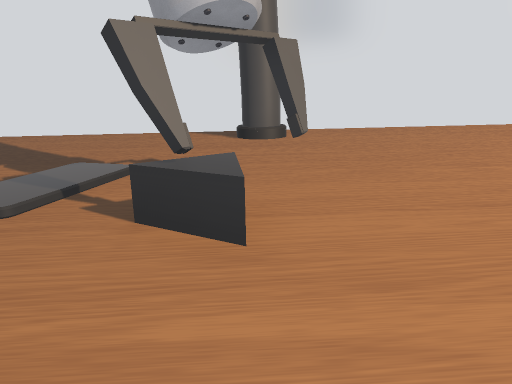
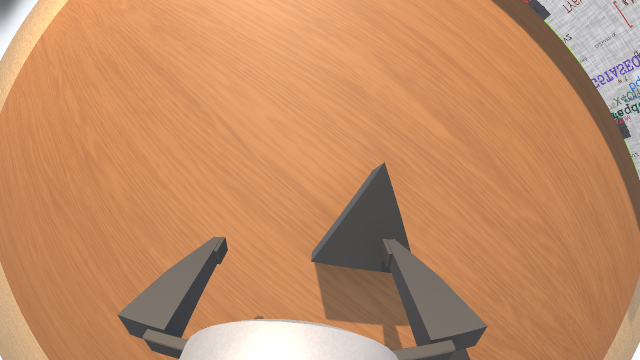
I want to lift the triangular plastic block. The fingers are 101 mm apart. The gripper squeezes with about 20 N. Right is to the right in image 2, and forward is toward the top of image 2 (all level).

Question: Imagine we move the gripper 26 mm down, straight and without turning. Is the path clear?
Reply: No.

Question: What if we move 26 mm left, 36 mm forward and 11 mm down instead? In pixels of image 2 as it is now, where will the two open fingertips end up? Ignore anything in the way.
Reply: (200, 190) and (339, 192)

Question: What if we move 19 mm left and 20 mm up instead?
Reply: (187, 245) and (357, 252)
